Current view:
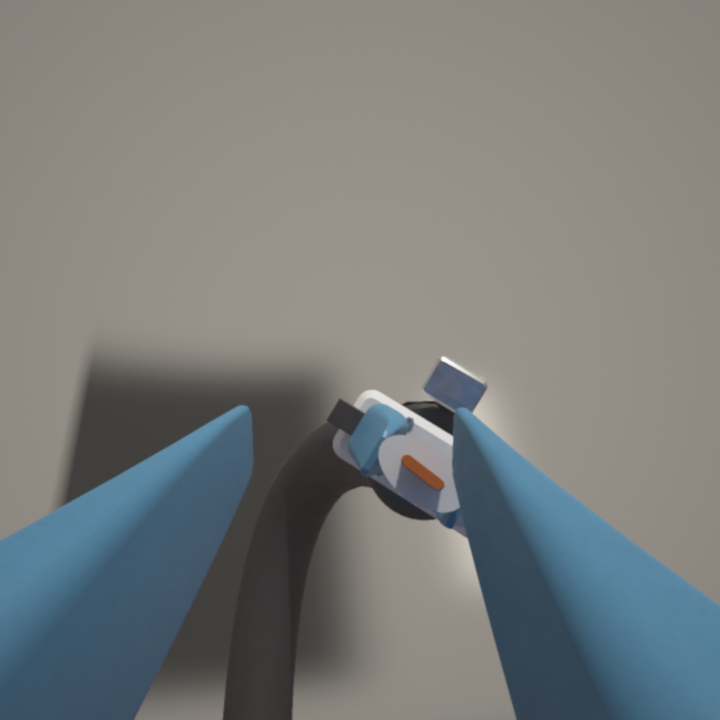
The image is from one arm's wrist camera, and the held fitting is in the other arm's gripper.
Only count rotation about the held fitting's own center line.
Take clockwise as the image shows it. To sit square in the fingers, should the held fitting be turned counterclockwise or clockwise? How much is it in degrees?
Counterclockwise, 6 degrees
